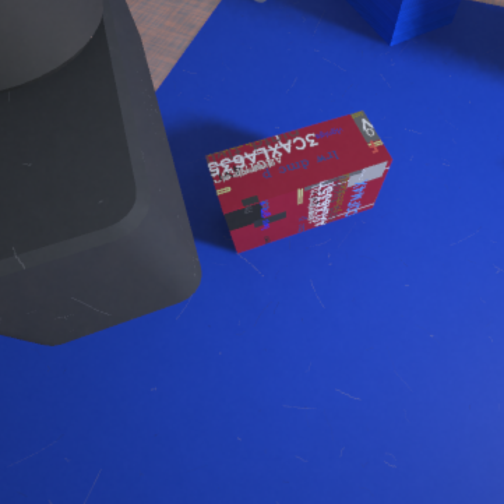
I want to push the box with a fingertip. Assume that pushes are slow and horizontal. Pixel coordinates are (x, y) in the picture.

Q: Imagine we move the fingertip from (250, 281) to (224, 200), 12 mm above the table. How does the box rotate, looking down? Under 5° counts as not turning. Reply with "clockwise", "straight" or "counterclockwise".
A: clockwise
